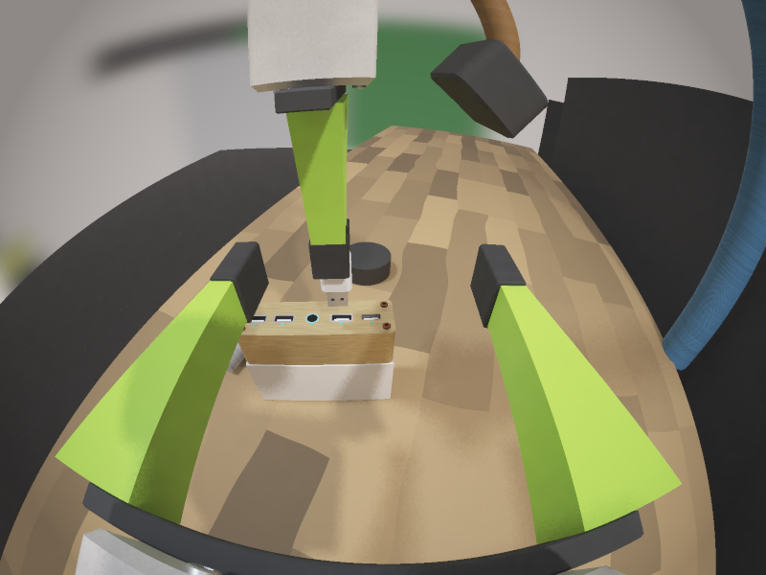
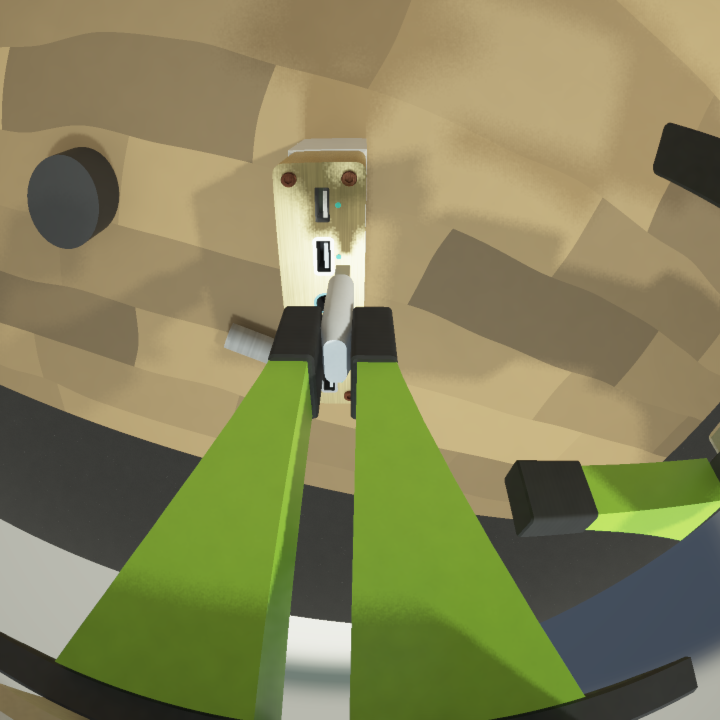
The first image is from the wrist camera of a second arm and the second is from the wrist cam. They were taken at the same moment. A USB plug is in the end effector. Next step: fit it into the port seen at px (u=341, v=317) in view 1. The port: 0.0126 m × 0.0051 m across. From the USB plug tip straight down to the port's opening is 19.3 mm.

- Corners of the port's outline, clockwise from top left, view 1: [332, 315], [351, 314], [351, 320], [331, 320]
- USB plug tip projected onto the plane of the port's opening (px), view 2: [345, 258]
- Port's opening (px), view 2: [323, 256]
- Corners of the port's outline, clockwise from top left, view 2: [315, 240], [330, 240], [331, 272], [317, 272]
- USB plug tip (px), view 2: [343, 282]
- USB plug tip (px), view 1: [338, 304]
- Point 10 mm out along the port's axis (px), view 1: [340, 306]
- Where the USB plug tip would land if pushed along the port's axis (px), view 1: [340, 326]
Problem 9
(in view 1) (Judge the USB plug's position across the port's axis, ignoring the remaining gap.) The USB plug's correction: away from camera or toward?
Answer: Away from the camera.
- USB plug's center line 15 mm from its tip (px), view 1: [336, 284]
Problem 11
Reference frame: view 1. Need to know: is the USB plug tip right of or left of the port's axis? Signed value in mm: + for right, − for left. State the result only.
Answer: -1
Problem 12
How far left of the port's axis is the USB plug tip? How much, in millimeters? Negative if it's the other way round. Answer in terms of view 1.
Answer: 1
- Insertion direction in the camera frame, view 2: [0.01, -0.63, 0.78]
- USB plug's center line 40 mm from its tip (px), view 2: [335, 360]
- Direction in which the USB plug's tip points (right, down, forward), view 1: [-0.03, 0.77, 0.64]
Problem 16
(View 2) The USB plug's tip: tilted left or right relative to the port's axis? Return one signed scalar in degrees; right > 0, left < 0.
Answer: 0
